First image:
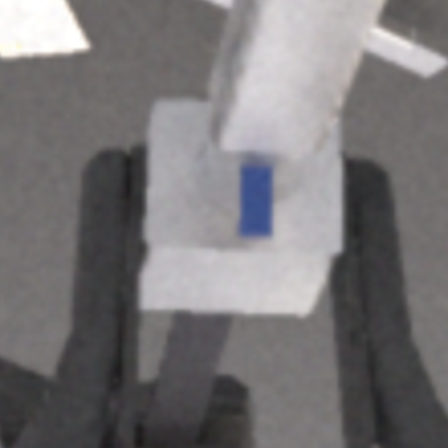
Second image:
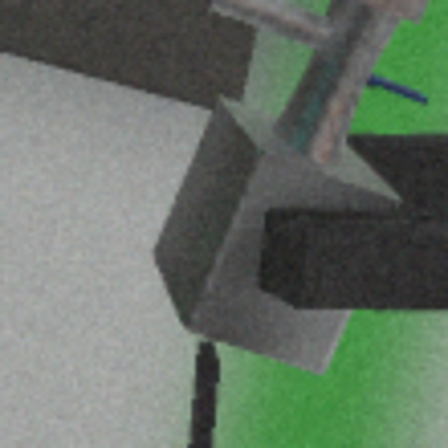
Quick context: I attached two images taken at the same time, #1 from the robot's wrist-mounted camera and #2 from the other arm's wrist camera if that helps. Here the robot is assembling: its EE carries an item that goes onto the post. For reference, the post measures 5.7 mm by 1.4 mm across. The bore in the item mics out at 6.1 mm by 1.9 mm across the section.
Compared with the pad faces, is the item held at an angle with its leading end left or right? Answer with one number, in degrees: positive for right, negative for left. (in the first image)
-1
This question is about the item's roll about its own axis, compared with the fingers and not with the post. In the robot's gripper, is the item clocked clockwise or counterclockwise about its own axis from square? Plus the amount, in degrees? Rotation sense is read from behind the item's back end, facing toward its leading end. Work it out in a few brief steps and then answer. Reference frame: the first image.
Across its leading end, its midline runs from x=133, y=236 to x=312, y=244
Square in the fingers, that would run from x=133, y=237 to x=312, y=243
So it's rolled about 1° clockwise
=> 1° clockwise
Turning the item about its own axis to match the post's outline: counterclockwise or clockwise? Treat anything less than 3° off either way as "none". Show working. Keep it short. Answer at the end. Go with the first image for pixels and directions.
Across its leading end, its midline runs from x=133, y=236 to x=312, y=244
Matched to the post, that would run from x=134, y=226 to x=311, y=254
So it's rolled about 6° counterclockwise
=> Clockwise
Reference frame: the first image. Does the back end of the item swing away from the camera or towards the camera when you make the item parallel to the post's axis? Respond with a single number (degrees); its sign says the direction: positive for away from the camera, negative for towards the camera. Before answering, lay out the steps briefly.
Leading end at x=223, y=240
30 mm back along its center line: x=269, y=104
If it were straight, that would be at x=288, y=13
The difference has a component of 80.7 px towards the camera
At about 8.89 px/mm, that's 80.7 / 8.89 = 9.1 mm
Its back end leans asin(9.1 / 30) = 18° that way, so its leading end points away from the camera
=> 18
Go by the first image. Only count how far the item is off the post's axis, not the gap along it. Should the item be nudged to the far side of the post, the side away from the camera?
Yes
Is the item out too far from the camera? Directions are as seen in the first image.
No
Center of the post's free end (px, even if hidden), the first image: x=221, y=250
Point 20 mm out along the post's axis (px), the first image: x=262, y=107
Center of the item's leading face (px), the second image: x=233, y=313
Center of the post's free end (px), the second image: x=208, y=352
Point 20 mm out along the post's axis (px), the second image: x=229, y=122
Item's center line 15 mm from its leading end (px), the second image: x=302, y=153
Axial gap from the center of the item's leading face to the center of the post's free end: 3.7 mm
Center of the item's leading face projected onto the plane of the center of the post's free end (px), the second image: x=229, y=354
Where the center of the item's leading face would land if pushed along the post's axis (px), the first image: x=216, y=265
